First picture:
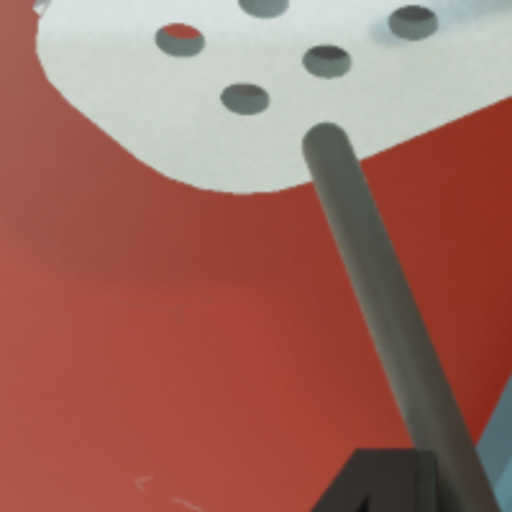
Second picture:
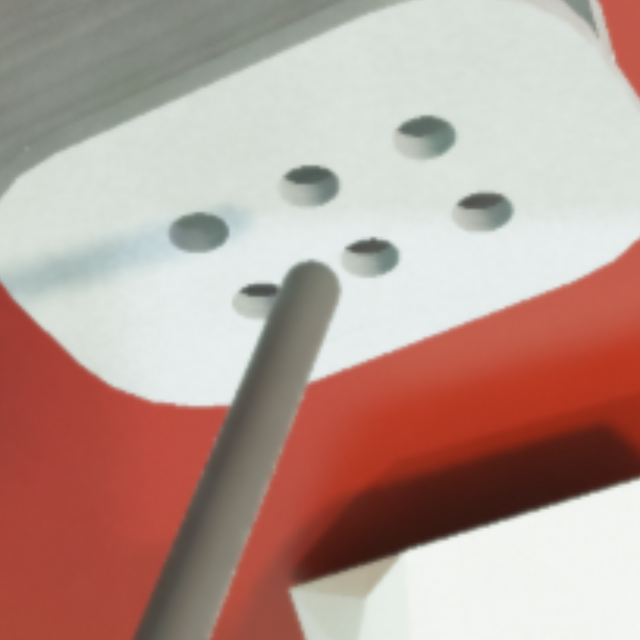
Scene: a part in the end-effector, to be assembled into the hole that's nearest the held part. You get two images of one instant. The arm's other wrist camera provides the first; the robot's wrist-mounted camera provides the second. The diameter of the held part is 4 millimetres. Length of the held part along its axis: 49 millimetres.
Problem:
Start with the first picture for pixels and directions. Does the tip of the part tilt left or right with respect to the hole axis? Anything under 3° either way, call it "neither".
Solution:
Left
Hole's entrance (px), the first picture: x=327, y=61
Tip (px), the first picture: x=319, y=129
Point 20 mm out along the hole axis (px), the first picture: x=308, y=254
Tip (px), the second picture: x=319, y=268
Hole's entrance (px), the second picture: x=309, y=186
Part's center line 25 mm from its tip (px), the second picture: x=198, y=571
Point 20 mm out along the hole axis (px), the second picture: x=332, y=421
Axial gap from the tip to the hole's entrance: 7 mm
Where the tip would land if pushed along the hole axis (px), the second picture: x=311, y=186
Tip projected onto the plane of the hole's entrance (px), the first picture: x=325, y=61
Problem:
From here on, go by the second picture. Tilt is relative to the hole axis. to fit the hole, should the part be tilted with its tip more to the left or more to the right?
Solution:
left
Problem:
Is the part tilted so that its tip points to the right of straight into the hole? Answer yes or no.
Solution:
yes
